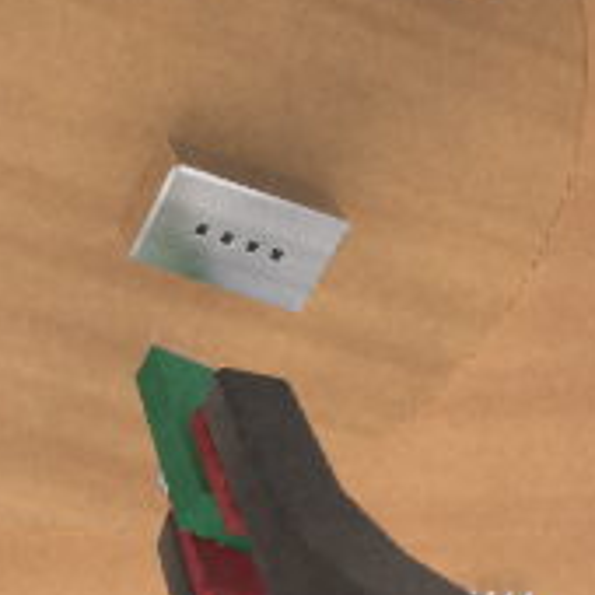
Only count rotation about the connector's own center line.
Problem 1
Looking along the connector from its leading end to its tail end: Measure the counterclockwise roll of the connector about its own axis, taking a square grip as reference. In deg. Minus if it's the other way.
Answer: 12
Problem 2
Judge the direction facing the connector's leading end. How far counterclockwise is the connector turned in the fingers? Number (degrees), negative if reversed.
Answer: 12
